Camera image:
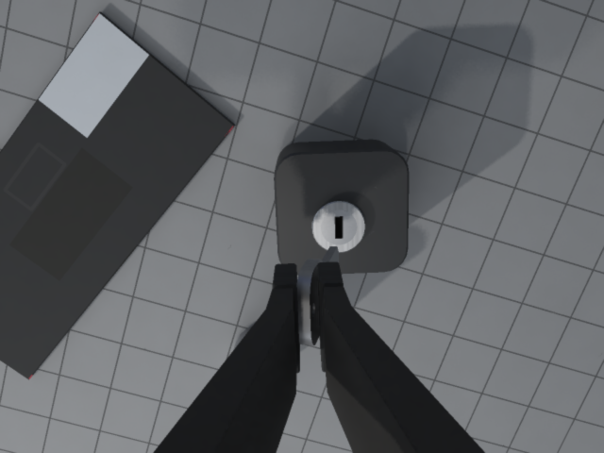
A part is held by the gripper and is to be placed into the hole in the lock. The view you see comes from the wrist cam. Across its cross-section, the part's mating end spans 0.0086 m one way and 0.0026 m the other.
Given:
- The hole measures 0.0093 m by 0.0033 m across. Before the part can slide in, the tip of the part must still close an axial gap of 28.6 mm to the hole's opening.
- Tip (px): (335, 255)
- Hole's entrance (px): (338, 227)
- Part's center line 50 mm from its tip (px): (306, 311)
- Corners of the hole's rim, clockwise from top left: (334, 216), (342, 216), (343, 238), (335, 238)
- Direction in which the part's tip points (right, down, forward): [0.21, -0.25, 0.94]
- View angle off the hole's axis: 16°
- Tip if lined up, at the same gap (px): (345, 249)
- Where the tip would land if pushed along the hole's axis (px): (330, 233)
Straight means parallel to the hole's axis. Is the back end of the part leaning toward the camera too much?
Yes
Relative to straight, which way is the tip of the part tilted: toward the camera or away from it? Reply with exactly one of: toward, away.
away
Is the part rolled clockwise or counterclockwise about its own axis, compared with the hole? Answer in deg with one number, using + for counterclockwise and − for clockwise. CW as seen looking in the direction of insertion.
0
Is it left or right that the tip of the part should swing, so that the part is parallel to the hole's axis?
Left
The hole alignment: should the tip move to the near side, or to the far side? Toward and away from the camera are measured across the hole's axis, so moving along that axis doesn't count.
Near side
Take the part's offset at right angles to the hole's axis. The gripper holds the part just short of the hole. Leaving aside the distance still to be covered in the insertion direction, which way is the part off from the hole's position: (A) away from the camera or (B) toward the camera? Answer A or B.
A
